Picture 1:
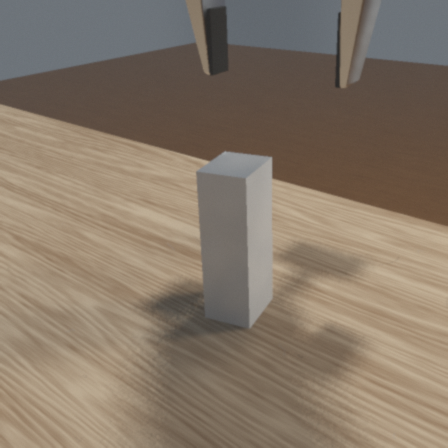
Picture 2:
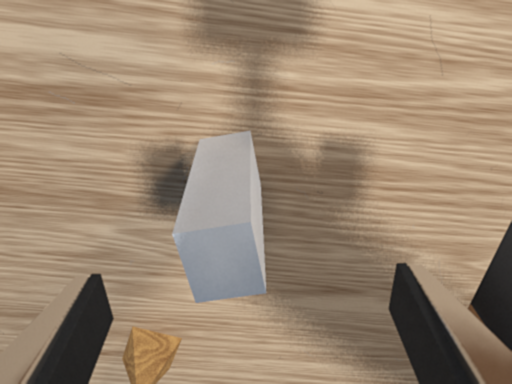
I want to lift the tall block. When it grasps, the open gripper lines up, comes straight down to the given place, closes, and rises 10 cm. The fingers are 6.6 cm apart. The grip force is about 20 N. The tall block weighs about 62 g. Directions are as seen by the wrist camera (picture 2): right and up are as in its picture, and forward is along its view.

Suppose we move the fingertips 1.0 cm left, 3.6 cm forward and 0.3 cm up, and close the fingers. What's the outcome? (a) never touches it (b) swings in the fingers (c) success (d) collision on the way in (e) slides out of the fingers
a
